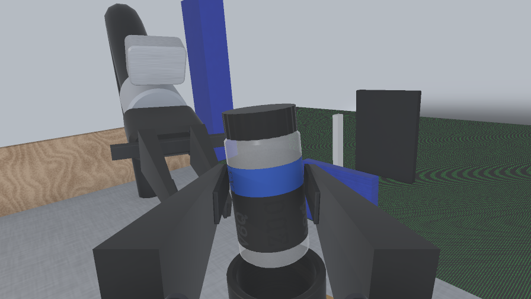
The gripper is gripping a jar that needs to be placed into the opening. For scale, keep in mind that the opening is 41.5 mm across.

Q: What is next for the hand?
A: Swing the jar's top 2° to the right and 2° nearer to the camera, pivoting on its lower end. Move the jar 8.8 mm nearer to the camera. Then guide it straight in.
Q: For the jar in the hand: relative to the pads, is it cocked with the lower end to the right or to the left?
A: right
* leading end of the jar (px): (274,248)
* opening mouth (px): (275,268)
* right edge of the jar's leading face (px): (305,245)
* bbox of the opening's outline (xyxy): [236, 245, 315, 297]
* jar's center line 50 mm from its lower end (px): (264,160)
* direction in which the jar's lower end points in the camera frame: [0.11, 0.97, 0.23]
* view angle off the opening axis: 53°
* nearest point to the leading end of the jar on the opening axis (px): (275,258)
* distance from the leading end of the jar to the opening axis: 8.8 mm
